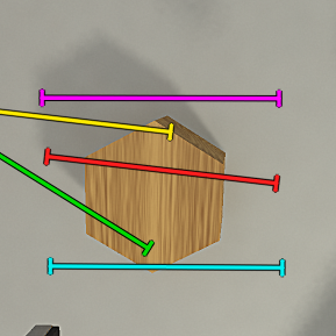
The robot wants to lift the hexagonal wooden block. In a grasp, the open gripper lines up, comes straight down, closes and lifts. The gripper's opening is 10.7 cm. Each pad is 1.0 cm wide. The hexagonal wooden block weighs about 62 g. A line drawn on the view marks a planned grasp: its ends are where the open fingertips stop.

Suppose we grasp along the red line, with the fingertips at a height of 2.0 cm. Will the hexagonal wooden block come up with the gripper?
Yes
